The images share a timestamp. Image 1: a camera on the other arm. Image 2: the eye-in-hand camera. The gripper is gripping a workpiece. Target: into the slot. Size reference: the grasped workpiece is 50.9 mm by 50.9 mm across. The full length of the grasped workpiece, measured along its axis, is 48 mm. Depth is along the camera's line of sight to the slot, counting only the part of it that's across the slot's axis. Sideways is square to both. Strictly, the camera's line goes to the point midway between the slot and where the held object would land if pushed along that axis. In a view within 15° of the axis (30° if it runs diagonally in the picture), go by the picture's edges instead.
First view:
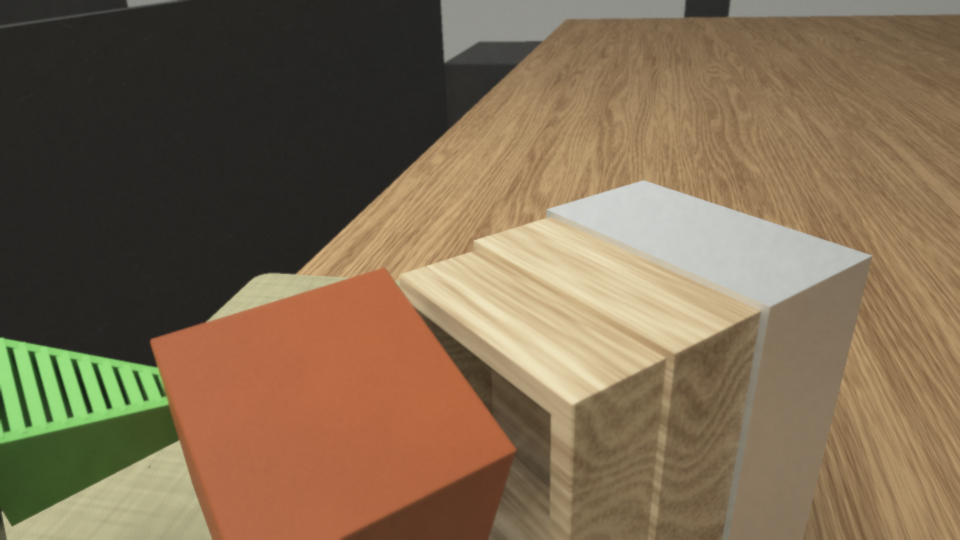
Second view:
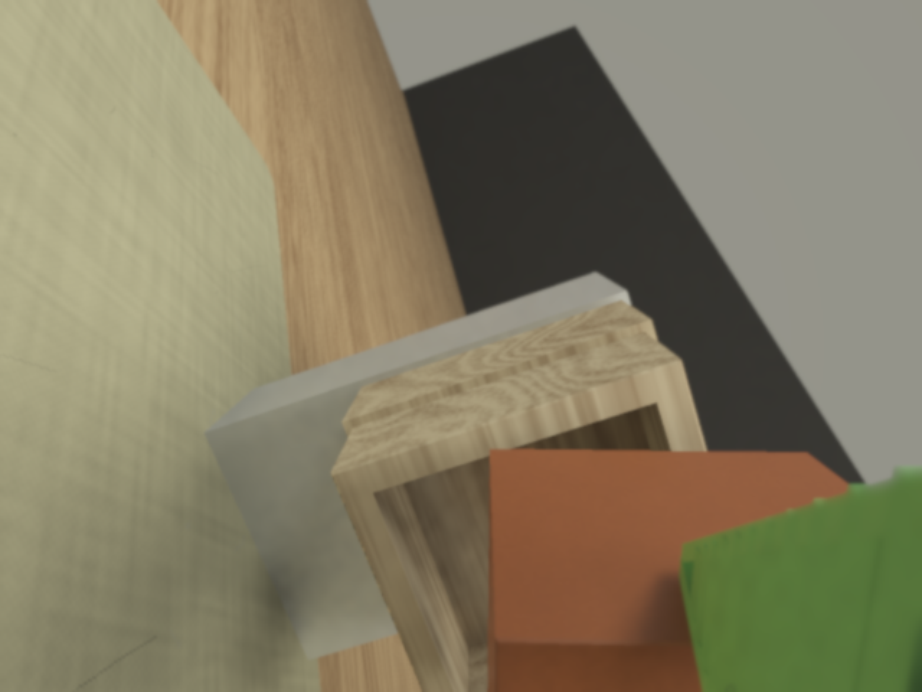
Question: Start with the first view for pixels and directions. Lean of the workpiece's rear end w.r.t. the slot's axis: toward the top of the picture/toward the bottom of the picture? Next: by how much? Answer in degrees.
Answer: 0.4° up
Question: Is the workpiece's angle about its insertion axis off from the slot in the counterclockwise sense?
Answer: No.
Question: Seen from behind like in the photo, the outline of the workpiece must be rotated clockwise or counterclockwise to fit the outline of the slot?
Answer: counterclockwise
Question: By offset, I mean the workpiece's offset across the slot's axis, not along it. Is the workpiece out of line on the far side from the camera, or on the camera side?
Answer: On the camera side, 9.0 mm.
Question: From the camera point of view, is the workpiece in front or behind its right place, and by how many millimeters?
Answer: In front, 9.0 mm
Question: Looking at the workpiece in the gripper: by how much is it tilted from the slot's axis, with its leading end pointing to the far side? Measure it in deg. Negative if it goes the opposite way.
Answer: -1.4
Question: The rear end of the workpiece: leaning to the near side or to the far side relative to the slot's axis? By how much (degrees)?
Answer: 1.4° to the far side
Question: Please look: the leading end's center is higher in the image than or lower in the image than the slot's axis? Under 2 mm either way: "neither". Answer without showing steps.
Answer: higher
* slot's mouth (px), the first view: (476, 447)
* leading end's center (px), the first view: (432, 422)
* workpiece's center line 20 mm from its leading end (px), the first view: (348, 460)
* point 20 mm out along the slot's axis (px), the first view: (402, 484)
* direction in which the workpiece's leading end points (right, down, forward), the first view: [0.84, -0.28, 0.47]
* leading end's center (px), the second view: (637, 591)
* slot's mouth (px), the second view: (556, 575)
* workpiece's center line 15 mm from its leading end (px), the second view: (661, 650)
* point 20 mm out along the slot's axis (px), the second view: (572, 646)
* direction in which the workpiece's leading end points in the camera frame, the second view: [0.03, -0.21, 0.98]
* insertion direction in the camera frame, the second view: [0.01, -0.22, 0.97]
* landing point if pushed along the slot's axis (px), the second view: (622, 555)
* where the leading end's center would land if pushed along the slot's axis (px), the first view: (474, 403)
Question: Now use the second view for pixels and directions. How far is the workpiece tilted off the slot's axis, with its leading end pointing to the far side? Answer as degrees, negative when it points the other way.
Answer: 1.3
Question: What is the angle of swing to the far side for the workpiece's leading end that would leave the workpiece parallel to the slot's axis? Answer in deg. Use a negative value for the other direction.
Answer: -1.3
